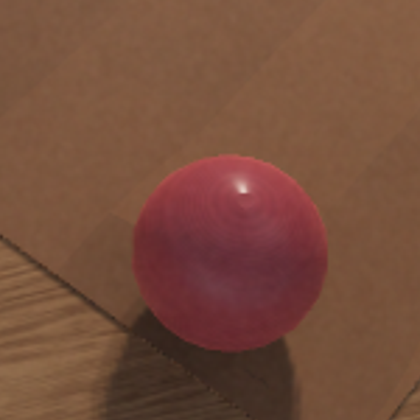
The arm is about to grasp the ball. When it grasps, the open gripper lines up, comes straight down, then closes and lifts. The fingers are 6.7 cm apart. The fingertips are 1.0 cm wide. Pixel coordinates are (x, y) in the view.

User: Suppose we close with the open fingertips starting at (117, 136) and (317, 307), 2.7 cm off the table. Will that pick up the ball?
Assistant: Yes.
